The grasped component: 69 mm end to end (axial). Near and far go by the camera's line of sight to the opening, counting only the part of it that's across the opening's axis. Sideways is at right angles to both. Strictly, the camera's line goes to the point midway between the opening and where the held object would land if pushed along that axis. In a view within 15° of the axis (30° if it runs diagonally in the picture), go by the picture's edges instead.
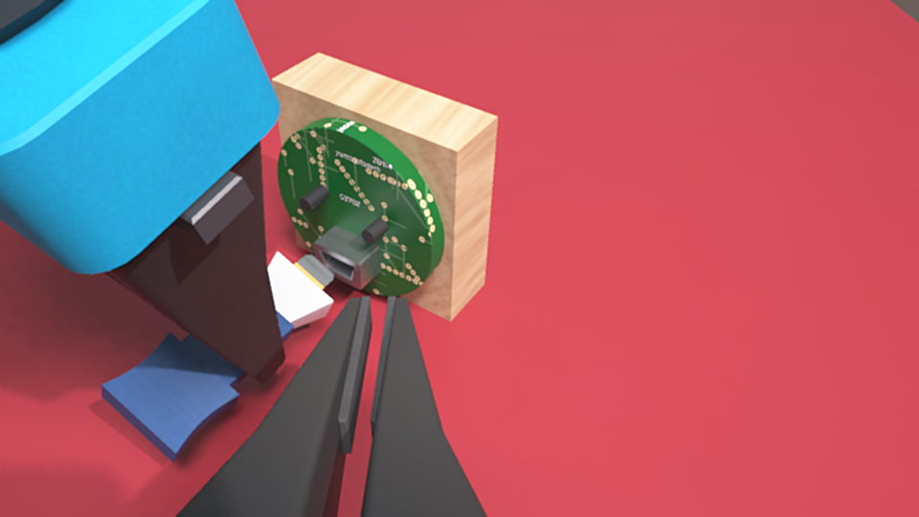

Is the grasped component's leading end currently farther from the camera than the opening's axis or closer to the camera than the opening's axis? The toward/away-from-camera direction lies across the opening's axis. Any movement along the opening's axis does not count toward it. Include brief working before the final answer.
Tip at [321, 267], opening at [337, 266]
Gap along the axis ≈ 2.9 mm
Pushed straight in, it lands at [327, 262]
Its miss has a component of 4.5 px farther from the camera
Scale that way ≈ 1.73 px/mm
Offset = 4.5 / 1.73 = 2.6 mm
Answer: Farther

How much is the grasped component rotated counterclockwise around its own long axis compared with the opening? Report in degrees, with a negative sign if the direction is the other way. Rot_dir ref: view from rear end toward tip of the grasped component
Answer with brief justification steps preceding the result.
Across its tip, its midline runs from [310, 258] to [332, 276]
Matched to the opening, that would run from [310, 262] to [332, 273]
So it's rolled about 24° clockwise
Answer: -24

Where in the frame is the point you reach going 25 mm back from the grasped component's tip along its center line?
[264, 316]

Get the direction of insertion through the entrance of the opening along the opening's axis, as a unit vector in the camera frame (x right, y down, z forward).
[0.54, -0.55, 0.64]

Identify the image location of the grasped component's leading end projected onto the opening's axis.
[331, 271]
